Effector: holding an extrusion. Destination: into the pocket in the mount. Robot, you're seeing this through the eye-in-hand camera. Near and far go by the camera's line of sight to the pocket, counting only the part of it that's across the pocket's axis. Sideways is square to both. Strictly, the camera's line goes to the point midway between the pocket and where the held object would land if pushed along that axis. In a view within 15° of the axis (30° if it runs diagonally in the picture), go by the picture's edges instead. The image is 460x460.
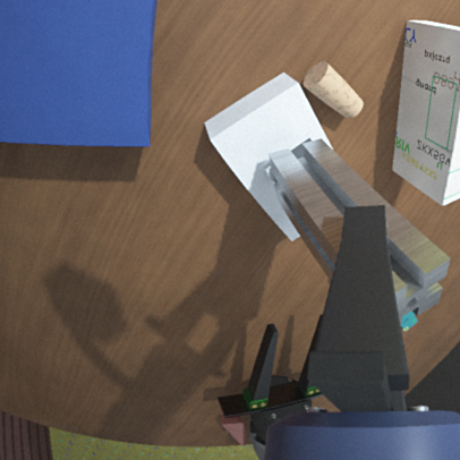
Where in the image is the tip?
(298, 169)

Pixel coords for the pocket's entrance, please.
(299, 172)

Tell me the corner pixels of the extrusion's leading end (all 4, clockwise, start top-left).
(268, 153), (321, 138), (325, 182), (276, 198)

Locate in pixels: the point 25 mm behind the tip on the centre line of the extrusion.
(318, 195)

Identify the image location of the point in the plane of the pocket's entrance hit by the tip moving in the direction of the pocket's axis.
(293, 163)

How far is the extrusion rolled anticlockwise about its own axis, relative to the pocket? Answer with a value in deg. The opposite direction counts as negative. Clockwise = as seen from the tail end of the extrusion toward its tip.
-20

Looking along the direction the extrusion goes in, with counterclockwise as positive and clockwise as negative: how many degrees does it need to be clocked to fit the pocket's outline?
20°

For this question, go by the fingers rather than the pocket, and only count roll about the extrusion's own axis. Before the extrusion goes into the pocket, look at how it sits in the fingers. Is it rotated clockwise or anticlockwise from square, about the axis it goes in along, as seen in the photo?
It's rotated clockwise from square.

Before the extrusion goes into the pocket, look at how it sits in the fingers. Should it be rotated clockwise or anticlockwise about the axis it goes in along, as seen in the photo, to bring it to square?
It should be rotated anticlockwise.

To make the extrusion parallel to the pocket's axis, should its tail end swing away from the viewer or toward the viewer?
toward

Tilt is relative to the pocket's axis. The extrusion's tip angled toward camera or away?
toward

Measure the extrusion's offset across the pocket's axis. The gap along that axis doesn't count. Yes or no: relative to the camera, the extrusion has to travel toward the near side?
No

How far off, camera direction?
7.2 mm too close to the camera.

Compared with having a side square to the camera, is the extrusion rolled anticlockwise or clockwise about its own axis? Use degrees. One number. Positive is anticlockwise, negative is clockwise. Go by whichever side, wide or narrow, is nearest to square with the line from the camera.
-24
